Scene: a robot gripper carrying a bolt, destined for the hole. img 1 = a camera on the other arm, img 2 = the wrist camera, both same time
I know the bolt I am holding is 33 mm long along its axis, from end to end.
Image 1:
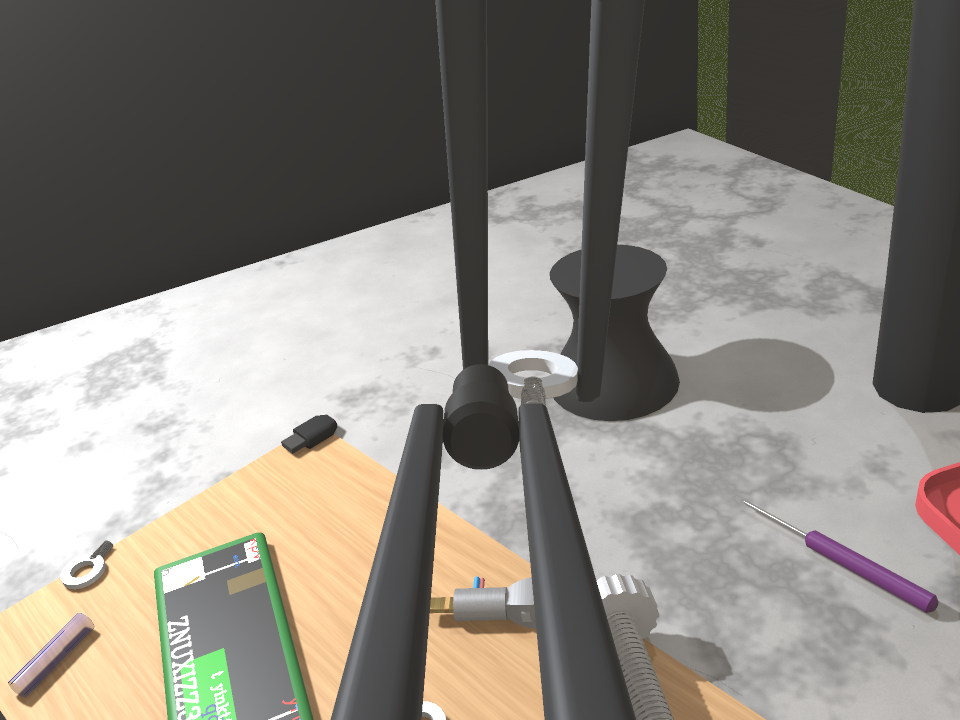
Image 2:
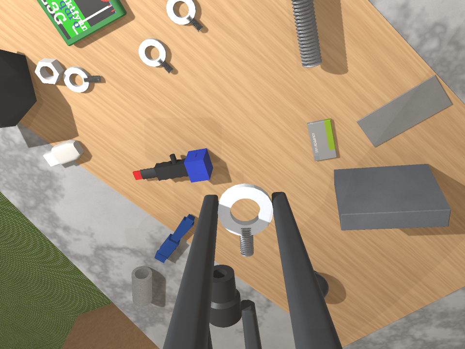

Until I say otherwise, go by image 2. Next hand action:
Swing the bolt's tail end 3 degrees left, pivoting on its leading end. Move the bolt 13.0 mm left and 6.8 mm closer to the camera. Then guide it straight in.
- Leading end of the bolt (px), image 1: [533, 411]
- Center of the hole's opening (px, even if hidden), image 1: [480, 389]
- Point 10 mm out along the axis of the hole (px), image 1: [480, 372]
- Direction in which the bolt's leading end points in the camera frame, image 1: [-0.05, 0.39, -0.92]
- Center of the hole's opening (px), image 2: [219, 273]
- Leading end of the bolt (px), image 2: [247, 253]
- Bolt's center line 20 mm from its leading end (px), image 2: [245, 213]
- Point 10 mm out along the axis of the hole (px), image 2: [216, 253]
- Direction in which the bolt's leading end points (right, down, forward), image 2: [0.05, 0.92, 0.39]
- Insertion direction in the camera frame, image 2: [0.10, 0.92, 0.38]
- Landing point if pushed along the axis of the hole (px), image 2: [247, 260]
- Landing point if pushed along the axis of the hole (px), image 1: [534, 419]
